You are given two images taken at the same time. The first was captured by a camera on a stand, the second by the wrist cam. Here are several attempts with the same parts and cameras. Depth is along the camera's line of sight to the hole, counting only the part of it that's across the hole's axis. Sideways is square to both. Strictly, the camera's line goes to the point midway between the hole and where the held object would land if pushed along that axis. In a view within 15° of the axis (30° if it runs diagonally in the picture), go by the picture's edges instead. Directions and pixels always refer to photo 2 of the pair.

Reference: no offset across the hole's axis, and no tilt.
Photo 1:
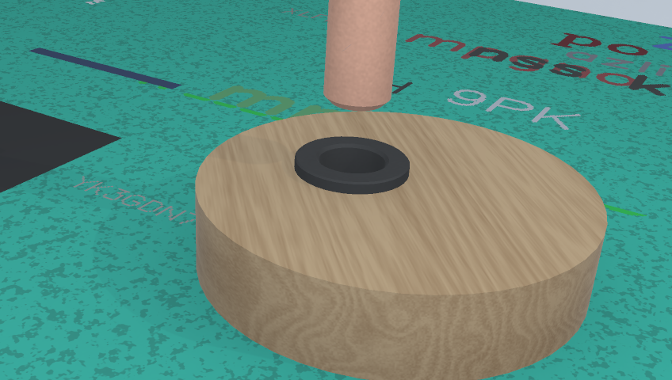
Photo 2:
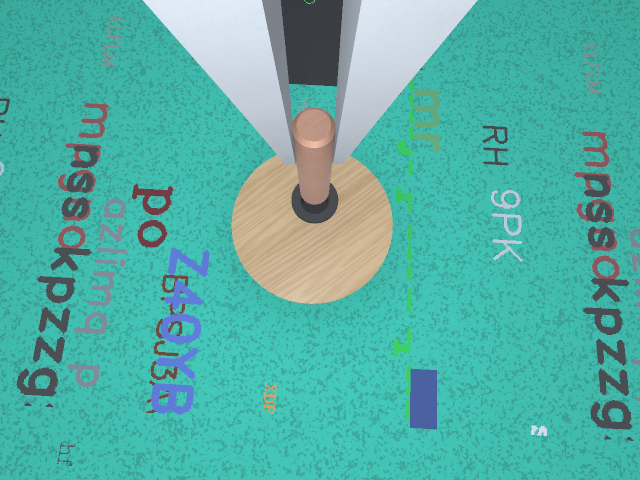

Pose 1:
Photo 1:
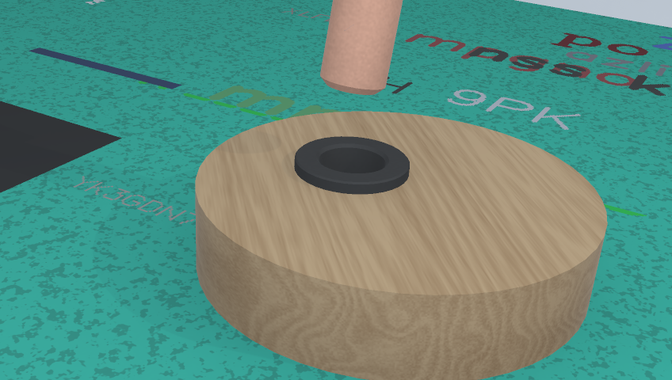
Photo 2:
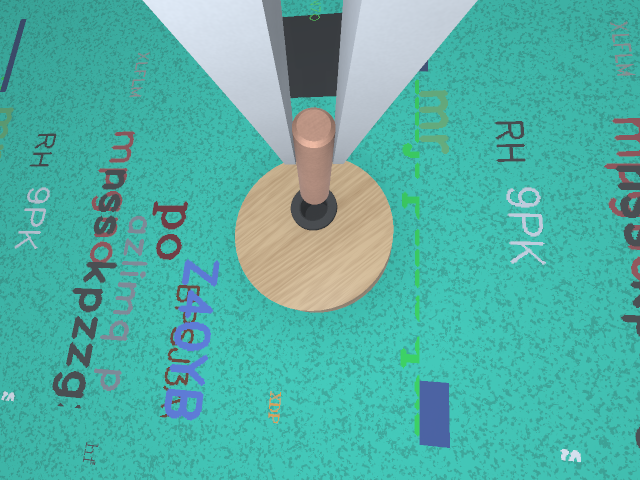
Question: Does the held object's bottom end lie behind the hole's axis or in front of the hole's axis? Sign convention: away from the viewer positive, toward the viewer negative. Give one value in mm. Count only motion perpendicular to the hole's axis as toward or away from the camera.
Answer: +1

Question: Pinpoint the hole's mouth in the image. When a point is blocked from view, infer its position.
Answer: (313, 206)

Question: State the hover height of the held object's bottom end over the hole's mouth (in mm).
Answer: 16

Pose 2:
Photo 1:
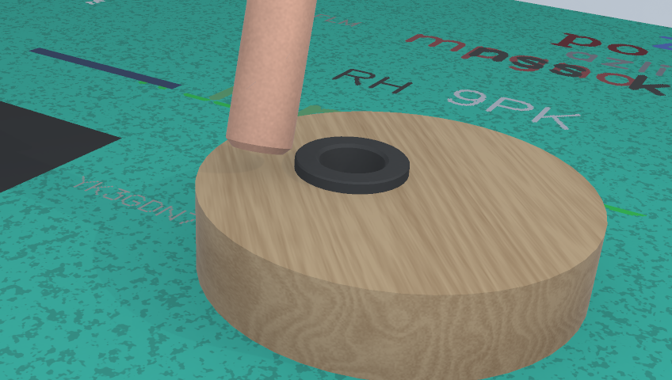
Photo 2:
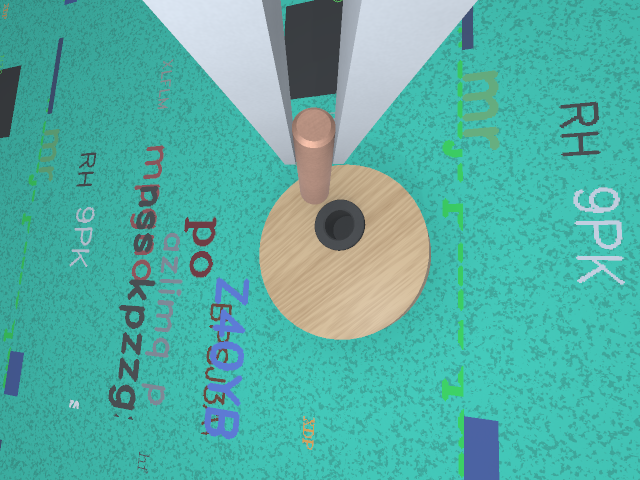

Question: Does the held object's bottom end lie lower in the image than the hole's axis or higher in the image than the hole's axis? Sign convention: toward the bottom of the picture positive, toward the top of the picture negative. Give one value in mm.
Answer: -19

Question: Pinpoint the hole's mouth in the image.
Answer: (338, 224)

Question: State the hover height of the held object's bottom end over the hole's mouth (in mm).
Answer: 2

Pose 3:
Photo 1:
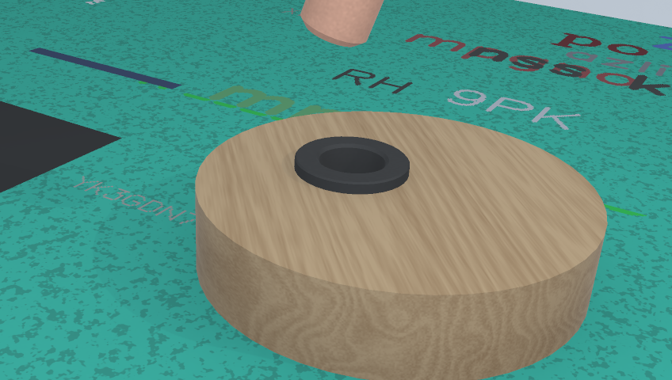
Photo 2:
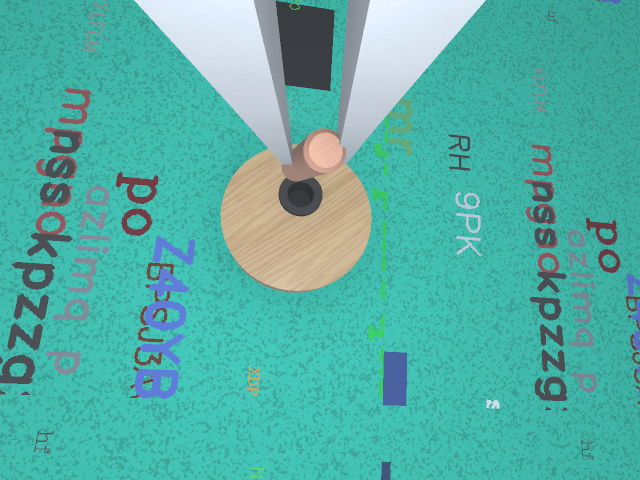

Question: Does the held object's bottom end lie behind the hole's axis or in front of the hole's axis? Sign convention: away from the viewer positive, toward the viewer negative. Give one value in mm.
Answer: +4

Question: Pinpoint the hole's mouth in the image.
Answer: (300, 193)

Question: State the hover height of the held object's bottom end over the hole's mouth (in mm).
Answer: 31

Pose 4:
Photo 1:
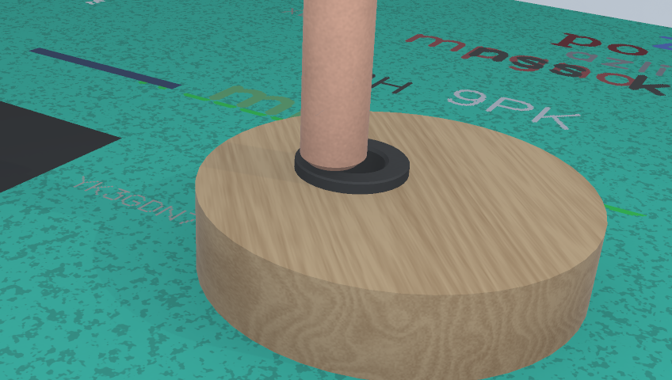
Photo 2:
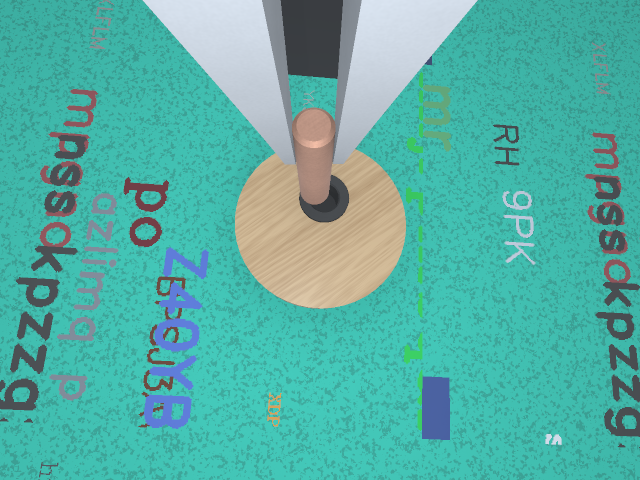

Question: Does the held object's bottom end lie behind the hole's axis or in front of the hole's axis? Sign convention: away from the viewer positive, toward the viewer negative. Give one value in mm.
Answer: +2

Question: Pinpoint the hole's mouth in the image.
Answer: (324, 197)

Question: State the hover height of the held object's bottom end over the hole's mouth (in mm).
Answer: 1
